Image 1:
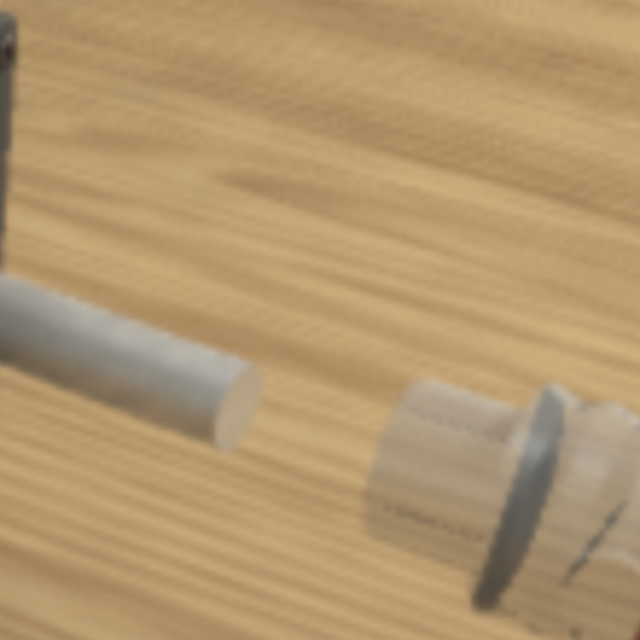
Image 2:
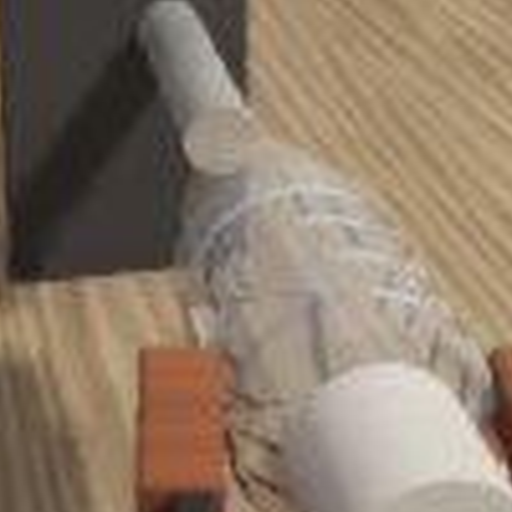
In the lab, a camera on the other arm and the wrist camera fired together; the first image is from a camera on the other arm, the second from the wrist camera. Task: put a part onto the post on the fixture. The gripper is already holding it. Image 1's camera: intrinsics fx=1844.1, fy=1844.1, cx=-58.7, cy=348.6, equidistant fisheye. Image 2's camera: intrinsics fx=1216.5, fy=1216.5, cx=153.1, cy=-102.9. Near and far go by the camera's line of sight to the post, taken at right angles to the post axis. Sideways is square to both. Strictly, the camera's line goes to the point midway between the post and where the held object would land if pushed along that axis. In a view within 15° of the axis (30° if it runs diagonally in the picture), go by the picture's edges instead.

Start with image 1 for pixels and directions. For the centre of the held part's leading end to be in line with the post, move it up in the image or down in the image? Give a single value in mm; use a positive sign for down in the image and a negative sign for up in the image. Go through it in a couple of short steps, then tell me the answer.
Leading end at (400, 459), post at (239, 408)
Gap along the axis ≈ 25.7 mm
Pushed straight on, it lands at (239, 398)
Its miss has a component of 9.0 px up in the image
Scale that way ≈ 6.99 px/mm
Offset = 9.0 / 6.99 = 1.3 mm
So: 1.3

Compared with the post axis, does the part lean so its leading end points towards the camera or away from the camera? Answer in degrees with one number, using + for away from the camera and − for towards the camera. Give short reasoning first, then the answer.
If it were straight, the part would be seen about 73° from end-on
It's seen about 72° from end-on
Its rear end leans 73 - 72 = 1° towards the camera, so its leading end points away from the camera
So: 1

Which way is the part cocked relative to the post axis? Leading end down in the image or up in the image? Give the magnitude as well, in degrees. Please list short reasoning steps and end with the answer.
Leading end at (400, 459)
30 mm back along its center line: (601, 528)
If it were straight, that would be at (599, 535)
The difference has a component of 7.0 px up in the image
At about 7.6 px/mm, that's 7.0 / 7.6 = 0.9 mm
Its rear end leans asin(0.9 / 30) = 2° that way, so its leading end points down in the image
So: 2° down
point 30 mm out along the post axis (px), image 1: (426, 479)
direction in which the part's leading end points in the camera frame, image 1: [-0.79, -0.28, 0.54]
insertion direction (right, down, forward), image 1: [-0.79, -0.31, 0.52]
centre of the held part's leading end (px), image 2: (253, 206)
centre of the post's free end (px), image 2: (221, 140)
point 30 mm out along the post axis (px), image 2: (263, 230)
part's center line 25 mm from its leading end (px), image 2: (296, 292)
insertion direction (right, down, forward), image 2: [-0.16, -0.27, 0.95]
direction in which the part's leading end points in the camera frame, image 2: [-0.16, -0.23, 0.96]
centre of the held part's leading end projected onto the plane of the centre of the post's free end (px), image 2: (219, 132)

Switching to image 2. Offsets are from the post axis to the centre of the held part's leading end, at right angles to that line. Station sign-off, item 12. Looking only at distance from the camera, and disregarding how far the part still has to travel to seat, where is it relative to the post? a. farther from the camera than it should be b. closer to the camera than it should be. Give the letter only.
b
